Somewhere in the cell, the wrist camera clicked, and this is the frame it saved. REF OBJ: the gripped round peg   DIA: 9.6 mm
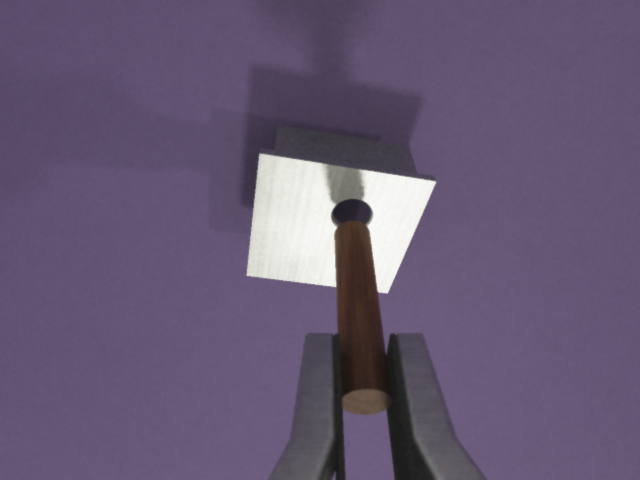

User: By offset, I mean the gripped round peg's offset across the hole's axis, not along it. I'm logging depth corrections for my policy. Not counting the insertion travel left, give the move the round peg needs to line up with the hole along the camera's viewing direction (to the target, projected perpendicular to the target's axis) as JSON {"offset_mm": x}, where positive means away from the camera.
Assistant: {"offset_mm": 0.9}

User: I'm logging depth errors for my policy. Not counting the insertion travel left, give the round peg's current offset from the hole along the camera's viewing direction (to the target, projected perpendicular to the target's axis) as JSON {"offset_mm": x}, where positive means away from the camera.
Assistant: {"offset_mm": -0.9}
